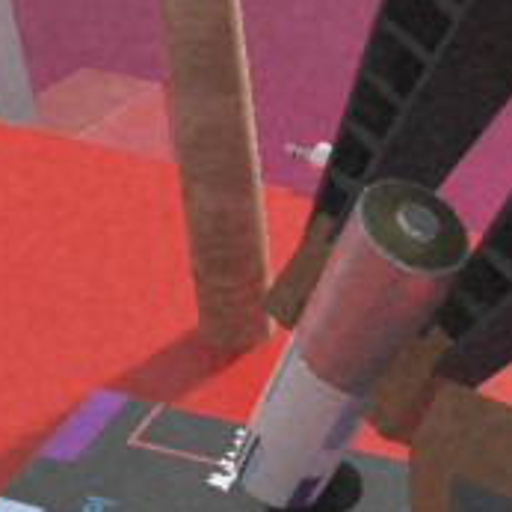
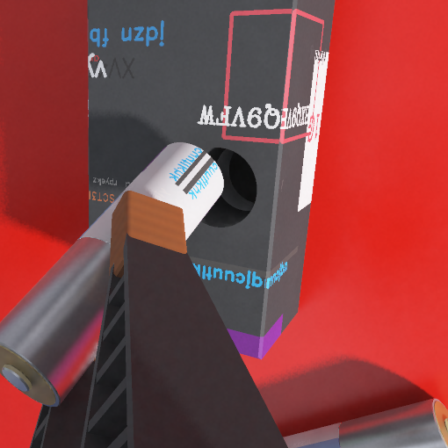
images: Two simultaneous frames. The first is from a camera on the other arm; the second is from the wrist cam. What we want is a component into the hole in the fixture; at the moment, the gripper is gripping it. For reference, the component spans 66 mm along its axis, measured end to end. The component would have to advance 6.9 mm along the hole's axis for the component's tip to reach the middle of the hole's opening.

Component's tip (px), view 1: (279, 469)
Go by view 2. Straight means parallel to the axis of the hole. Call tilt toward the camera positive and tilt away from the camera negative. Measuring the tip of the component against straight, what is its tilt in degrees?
+17°
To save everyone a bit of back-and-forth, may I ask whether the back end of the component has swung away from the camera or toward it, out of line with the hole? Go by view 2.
Away
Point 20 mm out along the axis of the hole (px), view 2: (183, 202)
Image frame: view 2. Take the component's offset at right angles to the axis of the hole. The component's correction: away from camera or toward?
Toward the camera.
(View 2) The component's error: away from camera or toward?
Away from the camera.
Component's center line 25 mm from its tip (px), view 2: (137, 236)
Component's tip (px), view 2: (190, 173)
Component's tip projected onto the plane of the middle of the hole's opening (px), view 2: (202, 169)
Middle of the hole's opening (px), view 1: (311, 487)
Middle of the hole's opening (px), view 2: (218, 188)
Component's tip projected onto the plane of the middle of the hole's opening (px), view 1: (282, 496)
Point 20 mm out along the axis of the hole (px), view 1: (305, 403)
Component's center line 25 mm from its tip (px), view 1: (323, 390)
